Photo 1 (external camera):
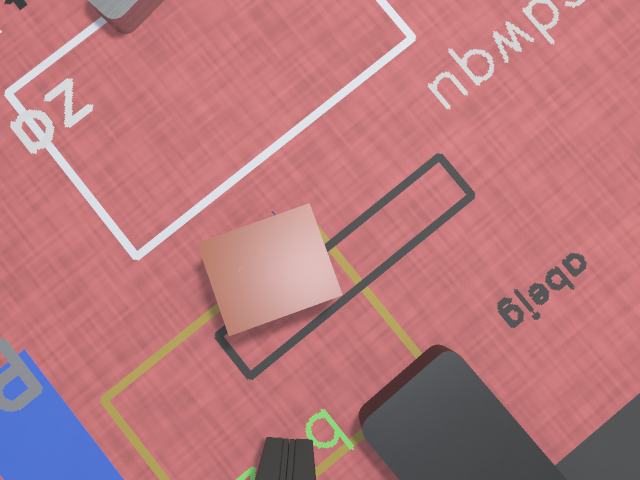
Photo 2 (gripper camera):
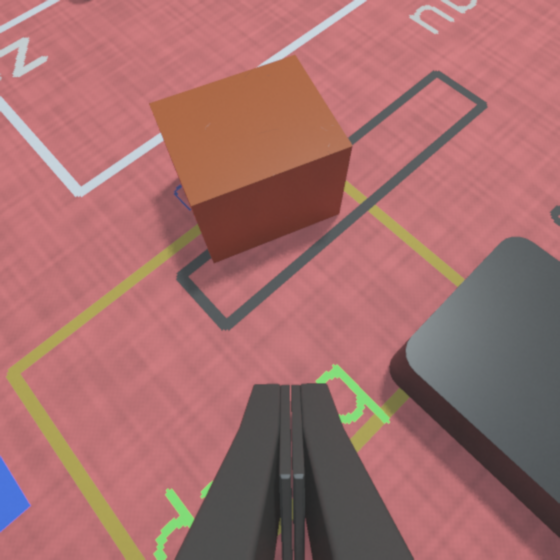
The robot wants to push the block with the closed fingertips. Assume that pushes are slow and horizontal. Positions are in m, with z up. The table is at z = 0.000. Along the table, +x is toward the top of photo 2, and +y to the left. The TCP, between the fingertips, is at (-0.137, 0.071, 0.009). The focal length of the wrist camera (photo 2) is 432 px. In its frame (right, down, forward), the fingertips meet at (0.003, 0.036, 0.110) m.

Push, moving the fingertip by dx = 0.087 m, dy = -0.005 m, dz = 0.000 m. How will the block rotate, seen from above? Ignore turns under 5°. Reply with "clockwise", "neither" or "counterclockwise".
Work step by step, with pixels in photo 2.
The push goes from (291, 421) to (304, 146).
In photo 2, it goes mostly up.
The center of mass is at (252, 163). Projected to the push's height, it's at (254, 179).
The push's line passes right of the center of mass.
Pushing up, right of the center of mass, turns it counterclockwise.
Answer: counterclockwise

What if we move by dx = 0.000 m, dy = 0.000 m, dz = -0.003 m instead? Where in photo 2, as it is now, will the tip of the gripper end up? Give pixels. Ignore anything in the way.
(291, 422)

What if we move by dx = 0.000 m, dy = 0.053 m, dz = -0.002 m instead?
(85, 422)

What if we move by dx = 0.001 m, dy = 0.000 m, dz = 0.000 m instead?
(290, 417)

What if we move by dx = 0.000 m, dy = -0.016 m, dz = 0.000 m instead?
(355, 421)
